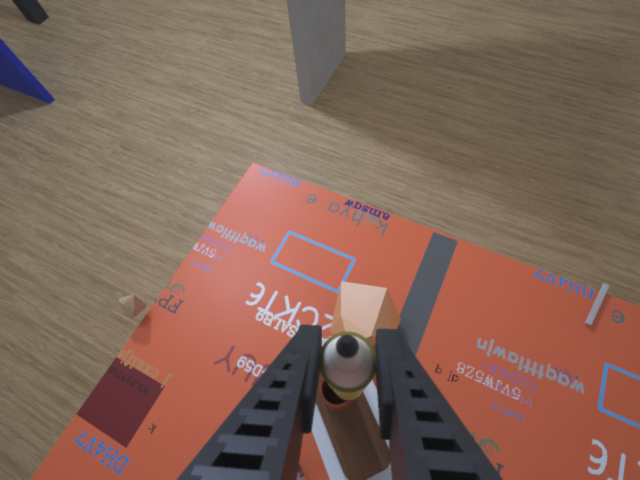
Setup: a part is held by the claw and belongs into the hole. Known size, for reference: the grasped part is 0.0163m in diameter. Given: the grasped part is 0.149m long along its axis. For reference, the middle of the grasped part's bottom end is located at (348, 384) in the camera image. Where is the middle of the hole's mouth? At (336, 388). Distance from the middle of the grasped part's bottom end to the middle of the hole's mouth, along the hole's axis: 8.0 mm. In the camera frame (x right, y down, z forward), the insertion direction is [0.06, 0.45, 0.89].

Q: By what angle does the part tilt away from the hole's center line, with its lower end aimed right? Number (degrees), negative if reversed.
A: 0.5

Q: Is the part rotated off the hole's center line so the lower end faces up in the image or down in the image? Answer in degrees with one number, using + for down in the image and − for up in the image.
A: -2.3

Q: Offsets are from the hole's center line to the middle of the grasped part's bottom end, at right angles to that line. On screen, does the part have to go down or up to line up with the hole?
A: Down

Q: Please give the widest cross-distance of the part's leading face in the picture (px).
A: 27

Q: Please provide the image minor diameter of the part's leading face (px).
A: 25

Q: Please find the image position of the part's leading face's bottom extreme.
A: (348, 398)

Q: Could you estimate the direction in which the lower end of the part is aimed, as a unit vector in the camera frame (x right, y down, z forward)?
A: [0.07, 0.42, 0.91]

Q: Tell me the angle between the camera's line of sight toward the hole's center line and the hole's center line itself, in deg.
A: 5.1

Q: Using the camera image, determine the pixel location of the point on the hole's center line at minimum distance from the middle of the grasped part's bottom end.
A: (336, 387)

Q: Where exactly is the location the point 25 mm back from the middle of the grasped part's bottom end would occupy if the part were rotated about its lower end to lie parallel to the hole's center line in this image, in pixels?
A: (348, 379)

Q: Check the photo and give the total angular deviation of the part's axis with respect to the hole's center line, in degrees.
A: 2.3
